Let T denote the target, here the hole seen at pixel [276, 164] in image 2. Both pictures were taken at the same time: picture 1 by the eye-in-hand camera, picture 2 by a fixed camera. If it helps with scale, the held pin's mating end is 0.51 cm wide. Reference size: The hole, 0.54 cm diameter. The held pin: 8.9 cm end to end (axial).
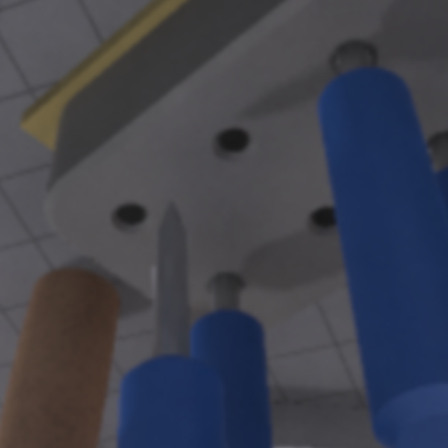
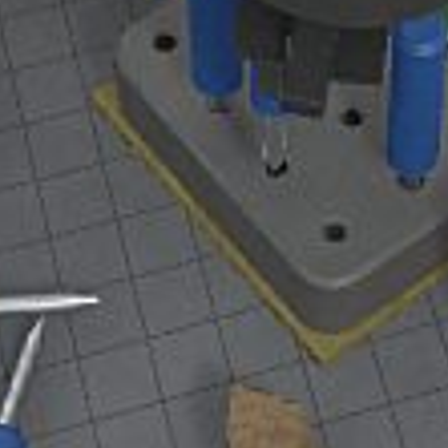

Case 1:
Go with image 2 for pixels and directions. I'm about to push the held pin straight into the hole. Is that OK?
No. Shift the held pin 10.4 mm away from the viewer. Then guide it straight in.
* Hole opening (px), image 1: [234, 144]
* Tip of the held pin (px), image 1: [171, 202]
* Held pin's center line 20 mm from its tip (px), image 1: [171, 302]
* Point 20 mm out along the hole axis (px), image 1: [239, 229]
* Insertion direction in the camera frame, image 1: [0.02, -0.65, 0.76]
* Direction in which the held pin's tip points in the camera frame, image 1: [0.00, -0.67, 0.74]
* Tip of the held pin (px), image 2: [274, 171]
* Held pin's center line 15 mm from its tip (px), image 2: [275, 138]
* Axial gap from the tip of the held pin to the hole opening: 13.0 mm
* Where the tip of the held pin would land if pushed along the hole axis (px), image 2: [274, 198]
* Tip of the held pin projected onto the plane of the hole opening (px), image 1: [172, 149]
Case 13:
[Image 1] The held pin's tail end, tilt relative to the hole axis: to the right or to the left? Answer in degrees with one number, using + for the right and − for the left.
+1
